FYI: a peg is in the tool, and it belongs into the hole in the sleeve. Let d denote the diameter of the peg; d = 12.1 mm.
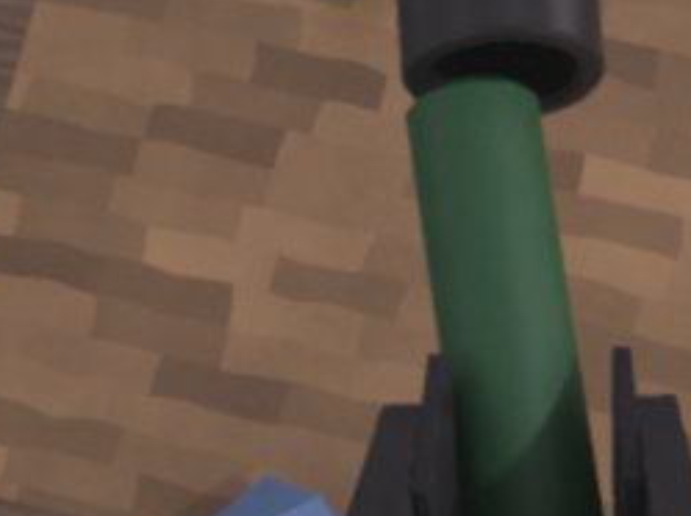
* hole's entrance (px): (504, 80)
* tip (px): (470, 101)
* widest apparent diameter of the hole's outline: 147 px
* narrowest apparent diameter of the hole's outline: 67 px
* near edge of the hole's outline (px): (503, 44)
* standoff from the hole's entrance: 0.5 mm
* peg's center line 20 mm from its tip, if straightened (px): (485, 318)
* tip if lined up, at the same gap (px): (504, 86)
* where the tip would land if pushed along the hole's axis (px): (470, 96)
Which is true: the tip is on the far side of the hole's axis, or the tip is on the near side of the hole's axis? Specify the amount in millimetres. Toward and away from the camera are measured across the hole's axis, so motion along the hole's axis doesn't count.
2.8 mm to the far side
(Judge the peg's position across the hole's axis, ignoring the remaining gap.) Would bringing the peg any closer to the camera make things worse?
No
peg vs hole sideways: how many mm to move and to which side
3.2 mm, right
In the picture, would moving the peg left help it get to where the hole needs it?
No
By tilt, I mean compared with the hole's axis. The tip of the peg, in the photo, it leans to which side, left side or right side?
left
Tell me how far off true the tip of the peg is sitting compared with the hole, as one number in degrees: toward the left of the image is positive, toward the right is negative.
4°
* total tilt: 4 degrees
